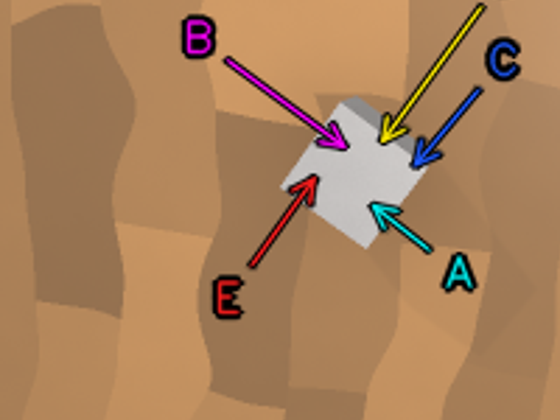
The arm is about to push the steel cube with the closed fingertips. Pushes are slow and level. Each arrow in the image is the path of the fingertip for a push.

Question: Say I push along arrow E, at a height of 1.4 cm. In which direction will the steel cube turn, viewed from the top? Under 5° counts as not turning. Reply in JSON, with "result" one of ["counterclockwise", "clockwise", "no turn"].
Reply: {"result": "clockwise"}
